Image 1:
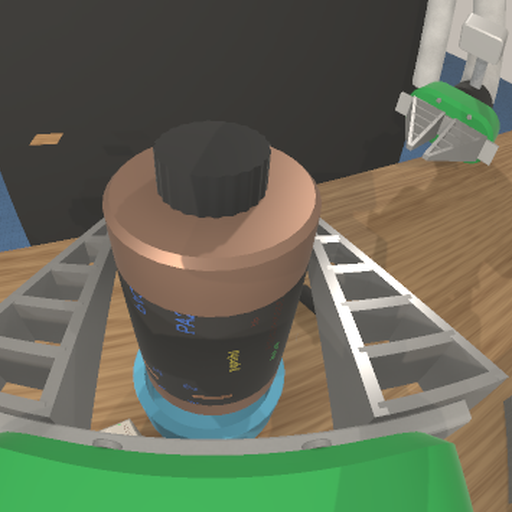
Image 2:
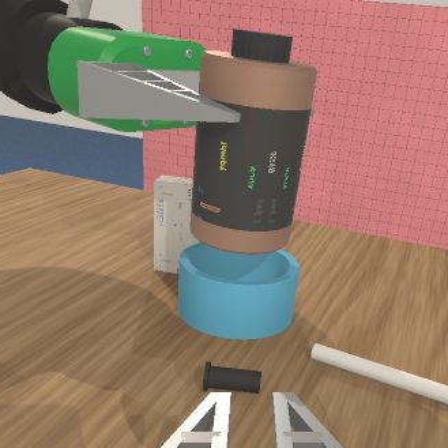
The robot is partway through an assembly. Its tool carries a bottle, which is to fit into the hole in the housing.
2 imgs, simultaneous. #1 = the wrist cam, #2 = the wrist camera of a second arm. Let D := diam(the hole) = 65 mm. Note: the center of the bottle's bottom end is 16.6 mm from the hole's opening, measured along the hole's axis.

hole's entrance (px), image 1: (208, 369)
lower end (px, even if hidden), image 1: (212, 356)
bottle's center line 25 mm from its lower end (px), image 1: (212, 328)
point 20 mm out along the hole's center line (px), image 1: (208, 352)
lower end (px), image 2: (239, 235)
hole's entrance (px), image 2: (239, 260)
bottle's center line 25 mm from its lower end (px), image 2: (244, 196)
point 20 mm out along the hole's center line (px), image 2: (242, 230)
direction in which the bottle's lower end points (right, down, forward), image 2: [-0.12, 0.85, 0.50]
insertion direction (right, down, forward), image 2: [-0.09, 0.87, 0.48]
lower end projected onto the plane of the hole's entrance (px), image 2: (237, 260)
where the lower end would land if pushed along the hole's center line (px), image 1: (212, 370)
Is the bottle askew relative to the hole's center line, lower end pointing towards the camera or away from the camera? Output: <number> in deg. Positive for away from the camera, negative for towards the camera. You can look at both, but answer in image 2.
2
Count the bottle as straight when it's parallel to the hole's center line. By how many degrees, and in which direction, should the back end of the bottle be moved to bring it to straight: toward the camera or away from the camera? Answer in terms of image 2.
2°, away from the camera
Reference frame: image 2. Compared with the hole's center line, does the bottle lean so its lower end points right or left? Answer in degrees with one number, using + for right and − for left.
-2
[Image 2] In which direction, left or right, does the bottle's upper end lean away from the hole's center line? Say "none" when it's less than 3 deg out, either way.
none
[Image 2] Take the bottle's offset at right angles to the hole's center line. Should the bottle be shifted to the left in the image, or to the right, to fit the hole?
It should be shifted to the right.
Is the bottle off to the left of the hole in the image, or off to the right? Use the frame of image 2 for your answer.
It's off to the left.
